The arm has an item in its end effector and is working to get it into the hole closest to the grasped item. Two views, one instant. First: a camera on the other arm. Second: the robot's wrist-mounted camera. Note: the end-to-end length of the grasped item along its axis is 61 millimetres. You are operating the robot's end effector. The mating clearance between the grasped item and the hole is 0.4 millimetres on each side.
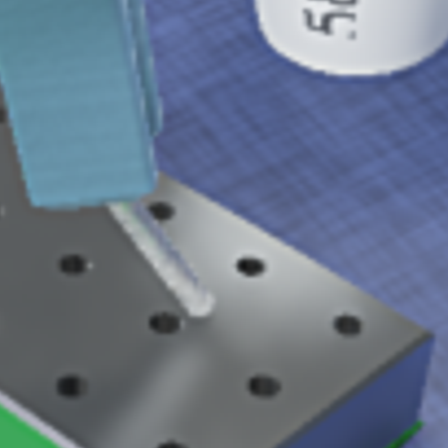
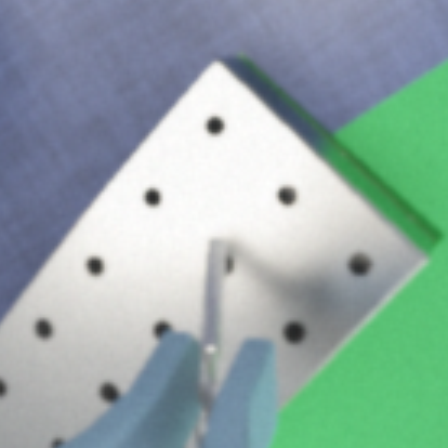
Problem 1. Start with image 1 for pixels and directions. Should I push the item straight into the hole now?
Not yet. Tilt the item's back end 28° right and 13° away from the camera, pivoting on its leading end. Shift the item 4.9 mm left. Then push it straight in.
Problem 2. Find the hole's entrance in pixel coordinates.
(165, 323)
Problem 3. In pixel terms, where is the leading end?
(202, 307)
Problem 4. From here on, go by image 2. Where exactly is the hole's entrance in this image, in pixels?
(222, 265)
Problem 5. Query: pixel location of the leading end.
(216, 241)
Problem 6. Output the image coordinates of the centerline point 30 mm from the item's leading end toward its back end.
(209, 369)
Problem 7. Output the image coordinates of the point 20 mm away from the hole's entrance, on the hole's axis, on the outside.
(190, 292)
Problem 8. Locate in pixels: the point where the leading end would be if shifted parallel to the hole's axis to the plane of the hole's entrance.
(220, 238)
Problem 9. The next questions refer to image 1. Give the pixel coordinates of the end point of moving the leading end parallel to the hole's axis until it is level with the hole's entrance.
(201, 323)
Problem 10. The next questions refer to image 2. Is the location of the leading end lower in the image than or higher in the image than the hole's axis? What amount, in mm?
Higher, 4.9 mm
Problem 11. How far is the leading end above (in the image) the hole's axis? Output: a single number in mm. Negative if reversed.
+4.9
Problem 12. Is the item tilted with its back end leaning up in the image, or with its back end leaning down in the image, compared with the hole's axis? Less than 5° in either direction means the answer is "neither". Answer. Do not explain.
Down
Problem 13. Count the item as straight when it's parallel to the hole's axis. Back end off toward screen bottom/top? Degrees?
Toward screen bottom, 29°
